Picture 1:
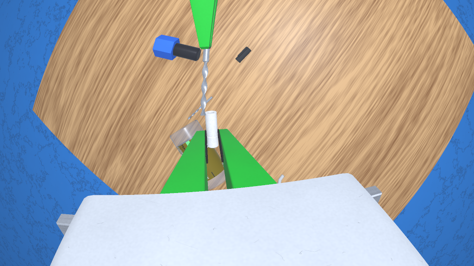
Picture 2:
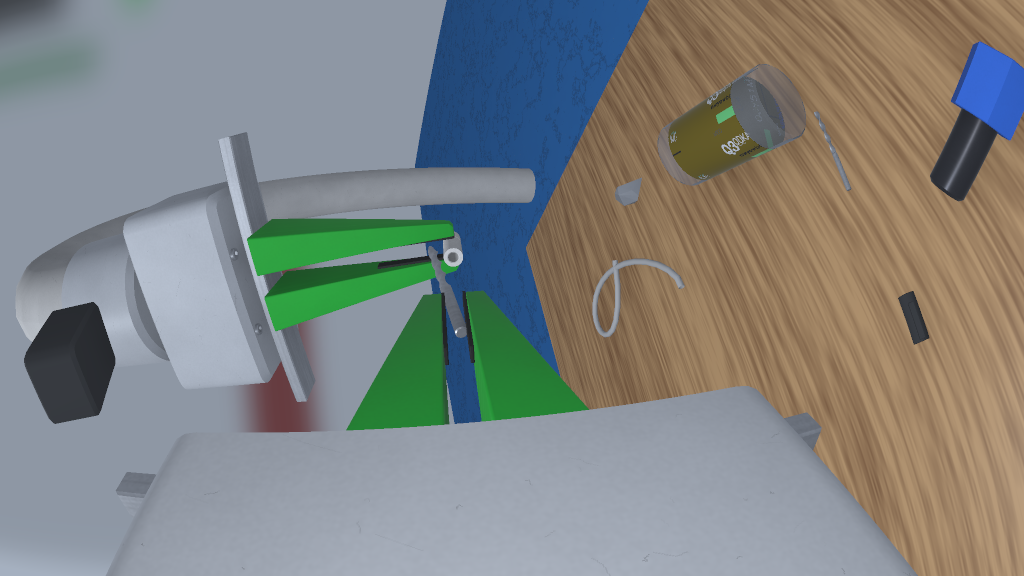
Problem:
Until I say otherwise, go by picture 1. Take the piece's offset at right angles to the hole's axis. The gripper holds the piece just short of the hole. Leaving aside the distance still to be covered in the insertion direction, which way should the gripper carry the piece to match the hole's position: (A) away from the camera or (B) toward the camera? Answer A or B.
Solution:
A
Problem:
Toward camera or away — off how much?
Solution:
8 mm toward the camera.
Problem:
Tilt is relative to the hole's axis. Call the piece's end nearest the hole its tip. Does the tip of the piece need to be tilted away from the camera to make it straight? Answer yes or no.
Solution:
yes
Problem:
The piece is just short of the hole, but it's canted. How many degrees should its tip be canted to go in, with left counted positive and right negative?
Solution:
-6°
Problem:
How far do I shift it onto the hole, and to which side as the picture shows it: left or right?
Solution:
5 mm to the right
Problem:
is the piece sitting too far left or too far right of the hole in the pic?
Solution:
too far left
